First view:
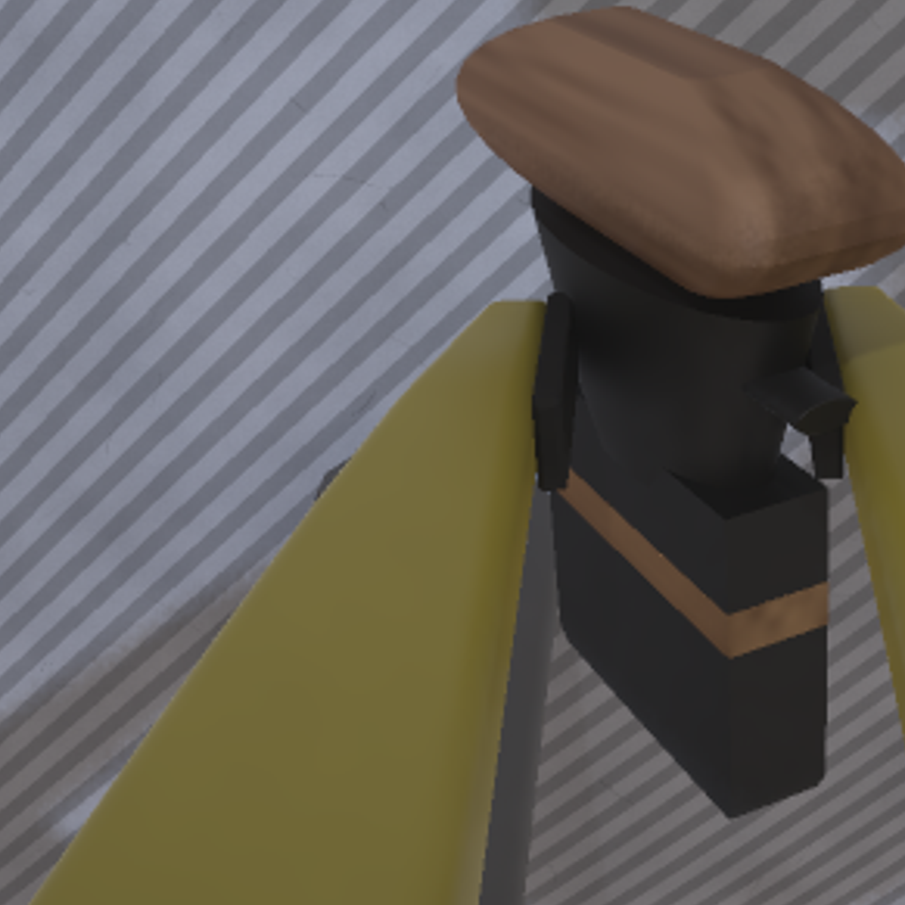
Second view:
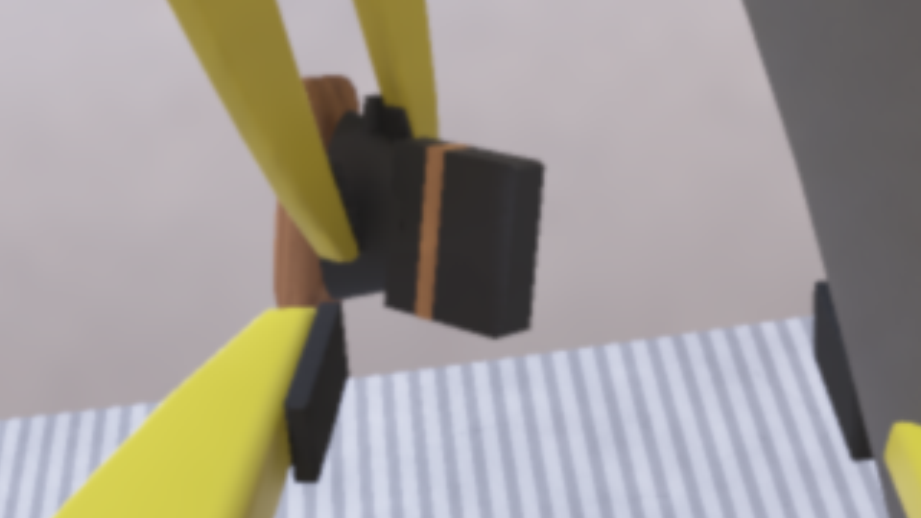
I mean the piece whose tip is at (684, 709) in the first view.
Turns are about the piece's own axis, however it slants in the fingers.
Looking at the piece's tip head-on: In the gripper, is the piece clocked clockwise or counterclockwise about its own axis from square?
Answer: clockwise
